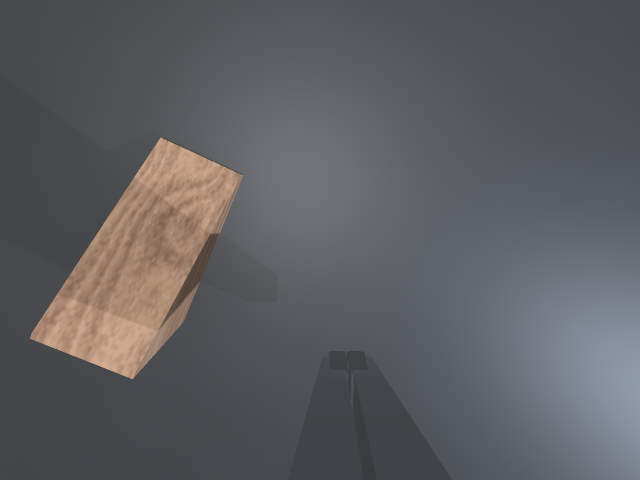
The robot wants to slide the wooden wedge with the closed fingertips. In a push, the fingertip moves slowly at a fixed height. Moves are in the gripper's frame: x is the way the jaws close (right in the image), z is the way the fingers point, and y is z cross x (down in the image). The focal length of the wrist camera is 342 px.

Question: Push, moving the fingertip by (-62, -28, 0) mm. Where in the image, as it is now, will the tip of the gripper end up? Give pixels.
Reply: (169, 292)

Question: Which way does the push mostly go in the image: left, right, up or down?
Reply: left

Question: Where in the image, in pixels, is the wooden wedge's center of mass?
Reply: (149, 266)

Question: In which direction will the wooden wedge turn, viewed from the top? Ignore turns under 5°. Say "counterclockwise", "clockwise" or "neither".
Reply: neither

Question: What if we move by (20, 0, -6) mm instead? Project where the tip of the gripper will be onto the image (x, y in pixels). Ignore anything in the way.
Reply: (406, 376)

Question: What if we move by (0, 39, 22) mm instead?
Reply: (340, 415)

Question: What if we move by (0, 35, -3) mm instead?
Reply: (344, 453)
